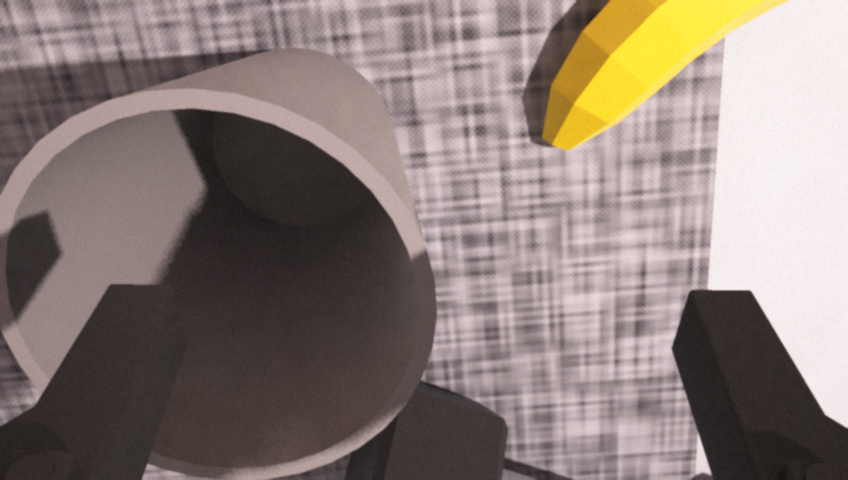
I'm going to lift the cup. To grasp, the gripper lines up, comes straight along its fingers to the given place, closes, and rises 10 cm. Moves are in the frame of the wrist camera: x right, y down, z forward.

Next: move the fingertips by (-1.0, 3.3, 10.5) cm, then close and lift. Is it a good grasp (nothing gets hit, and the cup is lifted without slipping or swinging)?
No

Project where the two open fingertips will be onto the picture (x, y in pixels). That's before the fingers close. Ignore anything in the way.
(267, 395) and (516, 398)

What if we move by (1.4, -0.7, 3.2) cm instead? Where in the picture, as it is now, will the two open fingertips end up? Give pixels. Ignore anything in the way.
(311, 258) and (694, 261)

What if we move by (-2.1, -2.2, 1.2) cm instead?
(68, 163) and (517, 167)
